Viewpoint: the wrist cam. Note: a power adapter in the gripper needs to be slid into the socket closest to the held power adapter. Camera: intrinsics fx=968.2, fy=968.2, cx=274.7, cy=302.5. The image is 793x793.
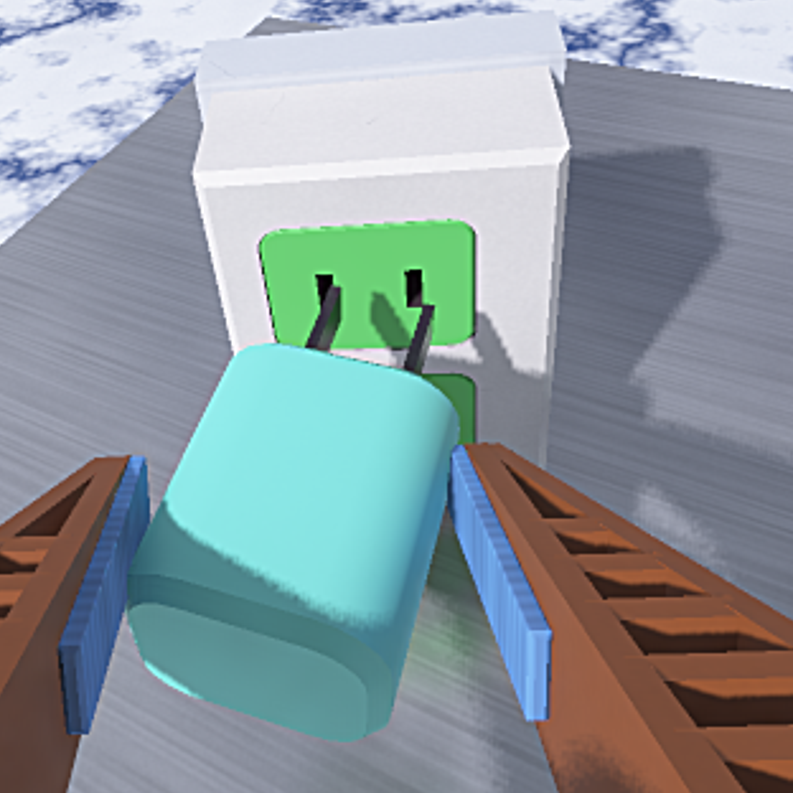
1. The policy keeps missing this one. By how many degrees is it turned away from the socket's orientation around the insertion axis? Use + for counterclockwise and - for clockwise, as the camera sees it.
-5°
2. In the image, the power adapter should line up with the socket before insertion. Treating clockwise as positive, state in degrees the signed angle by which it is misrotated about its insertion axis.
+5°
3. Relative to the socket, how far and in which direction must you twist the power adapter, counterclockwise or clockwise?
Twist it 5° counterclockwise.
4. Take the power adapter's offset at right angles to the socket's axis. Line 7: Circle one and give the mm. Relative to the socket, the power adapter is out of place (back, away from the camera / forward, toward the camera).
Forward, toward the camera, 4.2 mm
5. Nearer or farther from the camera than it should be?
nearer
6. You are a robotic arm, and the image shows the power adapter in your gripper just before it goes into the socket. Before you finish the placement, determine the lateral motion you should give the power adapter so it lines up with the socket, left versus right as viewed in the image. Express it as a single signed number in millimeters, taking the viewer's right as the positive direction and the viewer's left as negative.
-1.8 mm
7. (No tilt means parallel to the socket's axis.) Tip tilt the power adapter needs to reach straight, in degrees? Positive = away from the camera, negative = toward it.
+3°
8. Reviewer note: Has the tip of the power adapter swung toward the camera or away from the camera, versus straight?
The tip has swung 3° toward the camera.
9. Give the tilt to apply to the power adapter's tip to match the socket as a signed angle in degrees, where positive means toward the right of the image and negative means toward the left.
-15°
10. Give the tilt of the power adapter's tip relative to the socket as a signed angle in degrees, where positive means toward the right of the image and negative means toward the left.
+15°
